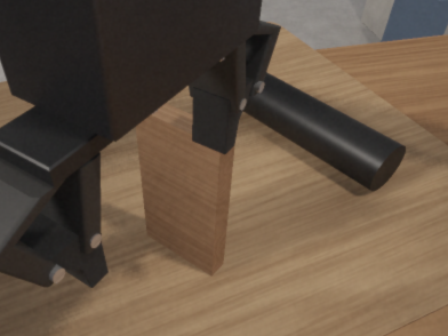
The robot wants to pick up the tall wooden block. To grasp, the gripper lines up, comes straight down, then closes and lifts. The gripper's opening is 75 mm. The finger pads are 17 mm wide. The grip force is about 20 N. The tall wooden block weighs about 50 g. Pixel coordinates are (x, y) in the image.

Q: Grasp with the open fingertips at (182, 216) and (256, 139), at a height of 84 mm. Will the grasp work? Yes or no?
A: Yes
